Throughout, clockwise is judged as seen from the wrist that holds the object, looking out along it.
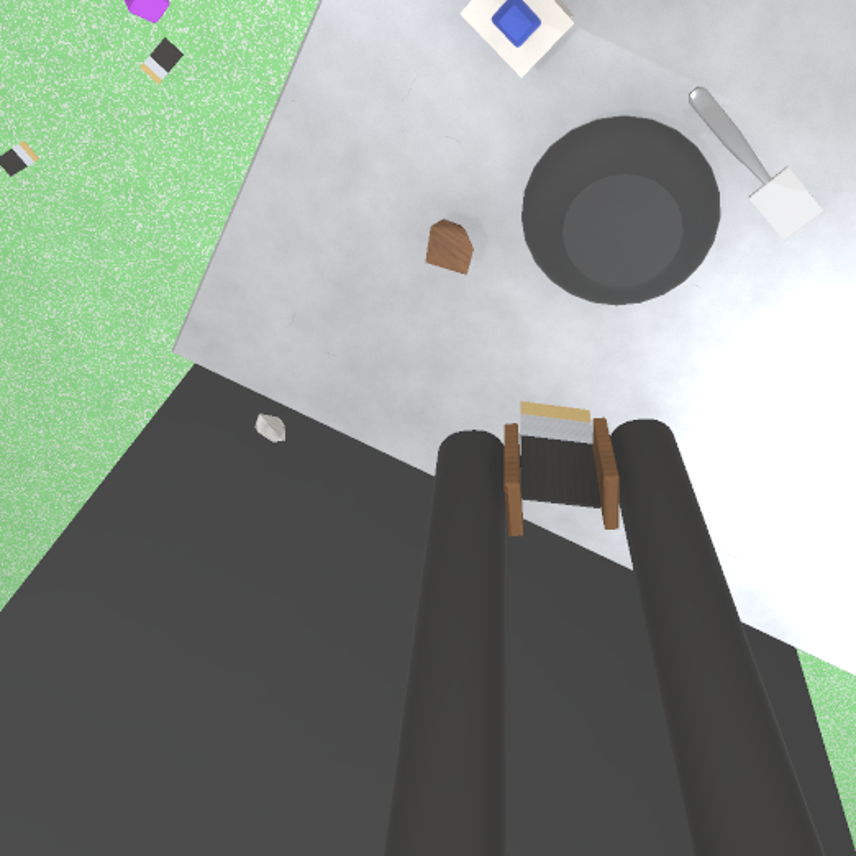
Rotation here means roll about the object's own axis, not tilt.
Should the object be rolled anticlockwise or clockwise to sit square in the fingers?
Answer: anticlockwise
